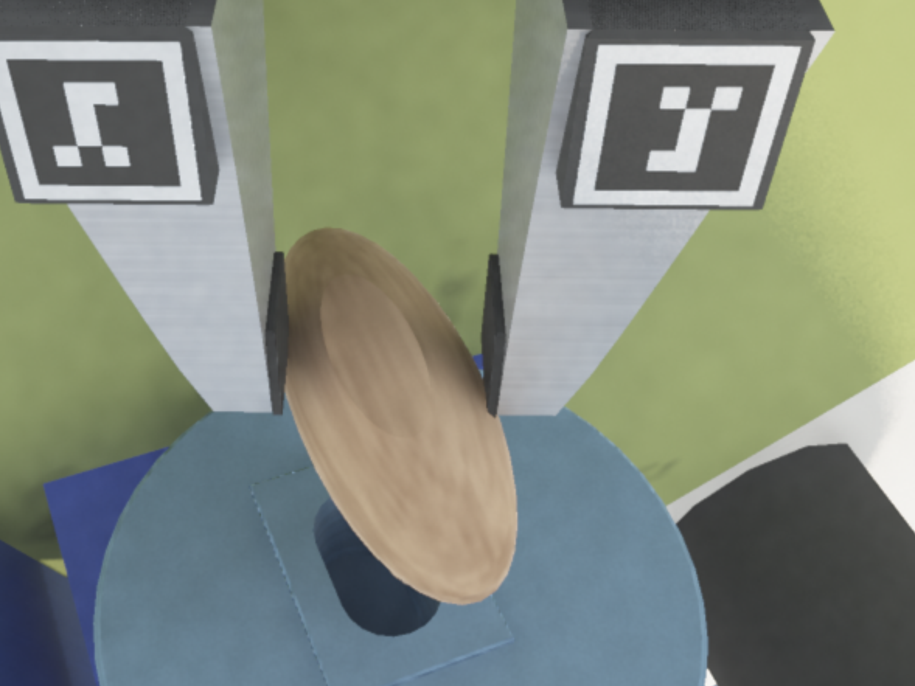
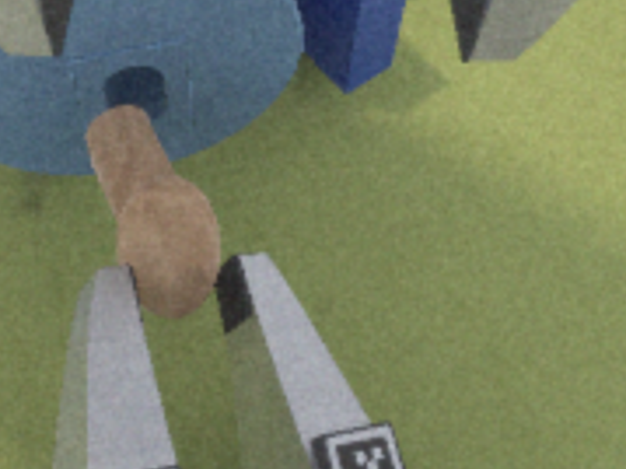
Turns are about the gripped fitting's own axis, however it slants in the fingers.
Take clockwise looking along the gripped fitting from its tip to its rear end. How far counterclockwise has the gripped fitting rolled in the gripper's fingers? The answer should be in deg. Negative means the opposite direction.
-21.9

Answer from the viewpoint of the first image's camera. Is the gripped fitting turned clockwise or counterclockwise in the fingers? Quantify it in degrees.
21.9 degrees counterclockwise
